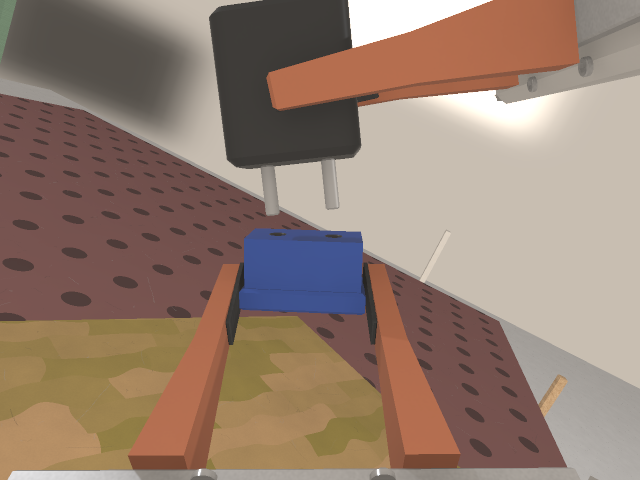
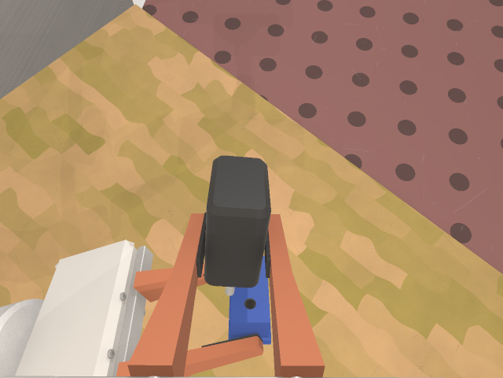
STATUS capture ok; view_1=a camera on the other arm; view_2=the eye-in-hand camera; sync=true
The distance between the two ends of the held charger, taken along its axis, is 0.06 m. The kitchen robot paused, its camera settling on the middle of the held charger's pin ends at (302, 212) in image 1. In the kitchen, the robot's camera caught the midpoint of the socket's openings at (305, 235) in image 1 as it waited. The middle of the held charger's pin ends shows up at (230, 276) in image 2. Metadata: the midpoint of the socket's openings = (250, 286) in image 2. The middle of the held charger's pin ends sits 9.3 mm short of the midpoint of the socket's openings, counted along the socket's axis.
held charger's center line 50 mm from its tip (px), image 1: (284, 47)
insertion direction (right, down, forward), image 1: [-0.02, 0.98, 0.21]
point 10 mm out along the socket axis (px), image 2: (250, 276)
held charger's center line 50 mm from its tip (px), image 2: (238, 199)
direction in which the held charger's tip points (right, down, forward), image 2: [-0.10, 0.80, 0.60]
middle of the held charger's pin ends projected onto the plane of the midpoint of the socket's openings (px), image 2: (230, 286)
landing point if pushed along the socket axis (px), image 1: (302, 241)
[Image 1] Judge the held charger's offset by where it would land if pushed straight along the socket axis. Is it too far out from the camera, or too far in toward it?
Too far in toward the camera, 10.1 mm.
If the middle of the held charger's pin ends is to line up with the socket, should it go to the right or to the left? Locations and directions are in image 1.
right
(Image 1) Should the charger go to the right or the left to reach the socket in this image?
The right
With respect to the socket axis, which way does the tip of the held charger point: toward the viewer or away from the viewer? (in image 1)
toward
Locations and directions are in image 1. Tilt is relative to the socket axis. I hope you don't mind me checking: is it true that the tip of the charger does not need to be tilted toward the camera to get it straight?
Yes
